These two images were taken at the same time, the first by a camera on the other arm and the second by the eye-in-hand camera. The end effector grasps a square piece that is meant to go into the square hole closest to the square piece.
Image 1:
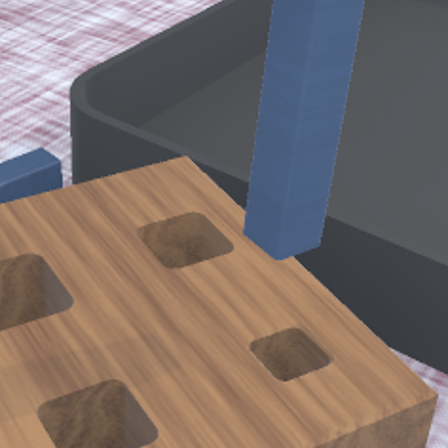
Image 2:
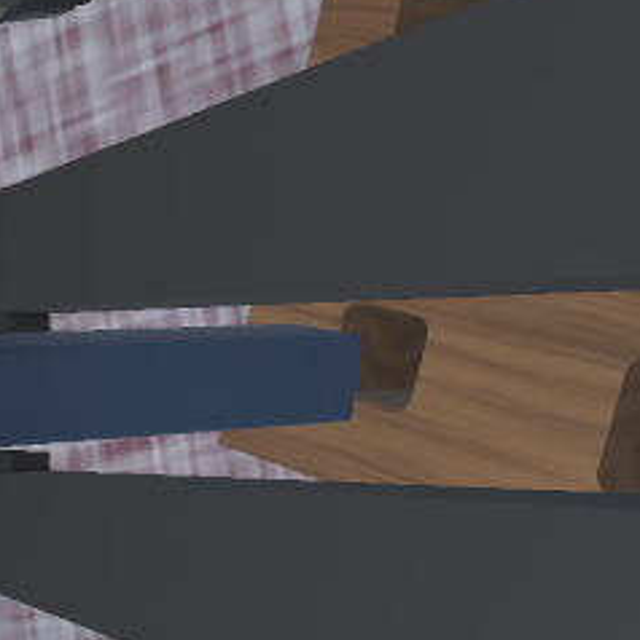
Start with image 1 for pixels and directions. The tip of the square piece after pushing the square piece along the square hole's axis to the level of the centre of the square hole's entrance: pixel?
(270,327)
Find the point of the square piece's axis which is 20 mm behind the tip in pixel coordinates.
(303,99)
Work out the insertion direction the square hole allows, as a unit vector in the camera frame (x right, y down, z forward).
[-0.04, 0.82, 0.57]
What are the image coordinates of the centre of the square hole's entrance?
(289,350)
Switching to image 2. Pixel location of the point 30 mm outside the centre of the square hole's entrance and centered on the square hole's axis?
(155,350)
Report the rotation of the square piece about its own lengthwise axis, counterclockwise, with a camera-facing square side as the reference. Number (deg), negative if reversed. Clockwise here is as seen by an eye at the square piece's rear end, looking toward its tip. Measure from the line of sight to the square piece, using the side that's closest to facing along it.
-12.1
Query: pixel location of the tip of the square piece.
(318,372)
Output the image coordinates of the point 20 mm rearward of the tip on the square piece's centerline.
(159,380)
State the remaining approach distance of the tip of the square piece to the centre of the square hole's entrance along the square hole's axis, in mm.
15.1 mm
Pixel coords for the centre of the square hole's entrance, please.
(374,354)
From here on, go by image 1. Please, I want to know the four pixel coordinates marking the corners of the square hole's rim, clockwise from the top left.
(244,341), (297,322), (334,360), (280,381)
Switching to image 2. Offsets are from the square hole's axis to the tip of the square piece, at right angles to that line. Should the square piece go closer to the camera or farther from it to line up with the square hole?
Farther
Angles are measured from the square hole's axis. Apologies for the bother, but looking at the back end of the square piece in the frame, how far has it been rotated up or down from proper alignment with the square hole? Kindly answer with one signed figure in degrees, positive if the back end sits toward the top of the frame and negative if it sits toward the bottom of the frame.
-2.3°
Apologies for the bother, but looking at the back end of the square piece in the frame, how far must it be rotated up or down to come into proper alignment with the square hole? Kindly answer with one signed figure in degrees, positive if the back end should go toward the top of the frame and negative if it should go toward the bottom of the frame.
+2.3°
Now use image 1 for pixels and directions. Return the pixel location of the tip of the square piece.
(281,238)
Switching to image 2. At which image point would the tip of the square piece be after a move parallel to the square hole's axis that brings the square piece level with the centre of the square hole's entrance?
(423,373)
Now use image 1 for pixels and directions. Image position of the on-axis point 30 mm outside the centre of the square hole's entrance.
(315,158)
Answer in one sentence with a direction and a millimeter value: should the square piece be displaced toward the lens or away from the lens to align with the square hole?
It should be displaced 4.3 mm toward the lens.
